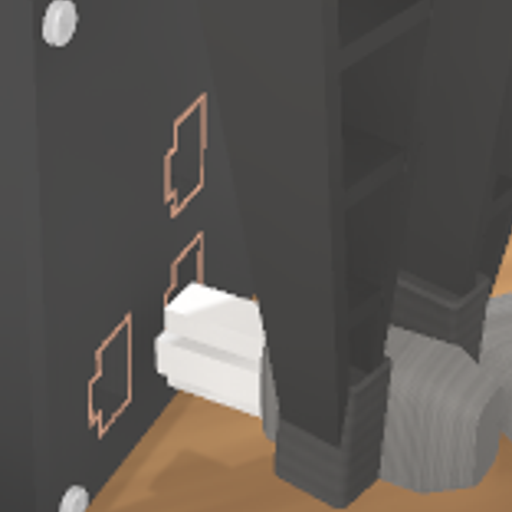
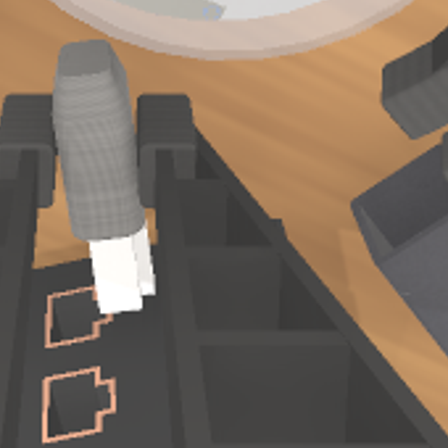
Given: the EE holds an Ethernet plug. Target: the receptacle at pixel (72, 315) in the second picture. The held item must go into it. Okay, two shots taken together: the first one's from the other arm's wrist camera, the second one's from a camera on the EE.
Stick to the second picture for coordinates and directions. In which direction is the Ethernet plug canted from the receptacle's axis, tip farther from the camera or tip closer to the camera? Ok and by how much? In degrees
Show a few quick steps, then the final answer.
Tip at (120, 288)
30 mm back along its center line: (95, 126)
If it were straight, that would be at (78, 124)
The difference has a component of 5.5 px closer to the camera
At about 2.95 px/mm, that's 5.5 / 2.95 = 1.9 mm
Its back end leans asin(1.9 / 30) = 4° that way, so its tip points farther from the camera
Final answer: 4° farther

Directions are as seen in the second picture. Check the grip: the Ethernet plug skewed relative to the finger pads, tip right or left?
Right

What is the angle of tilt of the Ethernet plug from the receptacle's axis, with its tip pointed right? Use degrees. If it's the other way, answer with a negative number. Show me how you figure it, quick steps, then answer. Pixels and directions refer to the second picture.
Tip at (120, 288)
30 mm back along its center line: (95, 126)
If it were straight, that would be at (78, 124)
The difference has a component of 14.9 px right
At about 6.48 px/mm, that's 14.9 / 6.48 = 2.3 mm
Its back end leans asin(2.3 / 30) = 4° that way, so its tip points left
Final answer: -4

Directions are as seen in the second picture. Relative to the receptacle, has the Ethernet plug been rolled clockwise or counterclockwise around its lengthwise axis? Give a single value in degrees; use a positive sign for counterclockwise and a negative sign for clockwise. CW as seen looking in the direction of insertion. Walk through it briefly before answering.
Across its tip, its midline runs from (93, 291) to (147, 285)
Matched to the receptacle, that would run from (93, 292) to (147, 284)
So it's rolled about 1° clockwise
Final answer: -1
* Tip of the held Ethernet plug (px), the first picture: (178, 333)
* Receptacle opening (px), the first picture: (186, 289)
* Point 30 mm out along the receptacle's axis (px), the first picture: (404, 355)
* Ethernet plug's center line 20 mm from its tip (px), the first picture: (319, 380)
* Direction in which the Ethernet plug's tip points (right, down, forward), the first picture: [-0.84, -0.25, 0.48]
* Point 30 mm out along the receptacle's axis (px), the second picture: (28, 153)
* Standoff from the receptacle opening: 3.1 mm
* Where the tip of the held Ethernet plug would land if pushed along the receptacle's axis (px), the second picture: (124, 304)
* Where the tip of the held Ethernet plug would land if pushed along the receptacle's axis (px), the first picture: (156, 326)
